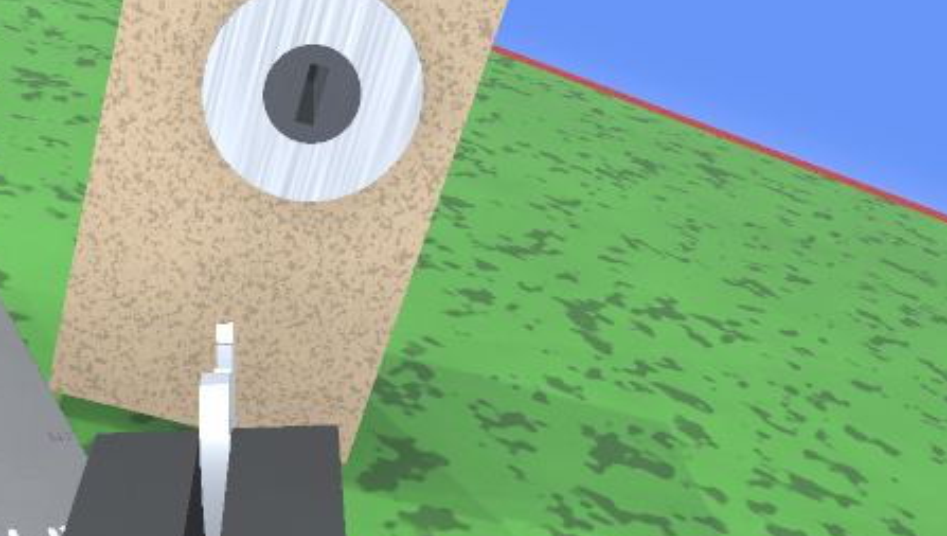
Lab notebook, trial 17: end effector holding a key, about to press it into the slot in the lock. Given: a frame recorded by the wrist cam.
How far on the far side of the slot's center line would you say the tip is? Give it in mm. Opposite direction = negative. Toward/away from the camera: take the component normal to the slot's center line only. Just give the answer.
27
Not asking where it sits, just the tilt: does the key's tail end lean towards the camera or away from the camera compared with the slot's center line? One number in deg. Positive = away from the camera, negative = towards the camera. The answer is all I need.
0
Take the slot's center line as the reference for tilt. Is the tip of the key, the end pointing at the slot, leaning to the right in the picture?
No
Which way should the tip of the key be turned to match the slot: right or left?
Right
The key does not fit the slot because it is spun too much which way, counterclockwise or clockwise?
counterclockwise
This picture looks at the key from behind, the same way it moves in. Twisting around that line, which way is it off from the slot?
Counterclockwise.
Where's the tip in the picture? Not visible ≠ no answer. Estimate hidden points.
(226, 334)
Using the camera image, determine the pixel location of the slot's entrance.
(311, 94)
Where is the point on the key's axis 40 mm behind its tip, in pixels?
(221, 500)
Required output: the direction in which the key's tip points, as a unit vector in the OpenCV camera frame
[0.01, -0.52, 0.85]
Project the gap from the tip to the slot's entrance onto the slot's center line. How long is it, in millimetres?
Can't tell exactly from nearly end-on: about 5 to 24 mm. A look from the side would settle it.
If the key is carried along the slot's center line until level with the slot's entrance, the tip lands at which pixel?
(235, 273)
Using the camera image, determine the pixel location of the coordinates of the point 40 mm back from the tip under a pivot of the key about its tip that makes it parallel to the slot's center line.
(201, 496)
